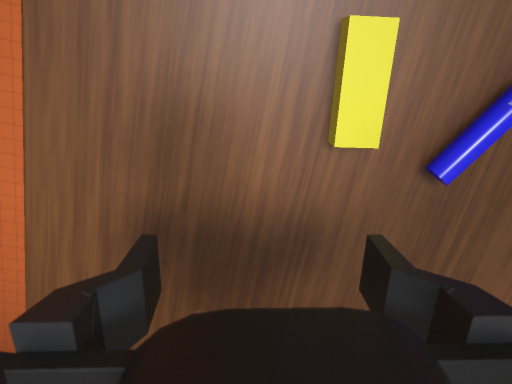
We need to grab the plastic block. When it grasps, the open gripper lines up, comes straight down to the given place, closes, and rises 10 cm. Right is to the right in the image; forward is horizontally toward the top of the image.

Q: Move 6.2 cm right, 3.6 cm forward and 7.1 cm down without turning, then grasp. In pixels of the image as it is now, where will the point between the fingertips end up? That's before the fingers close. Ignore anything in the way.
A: [371, 127]

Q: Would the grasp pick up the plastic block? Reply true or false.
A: false
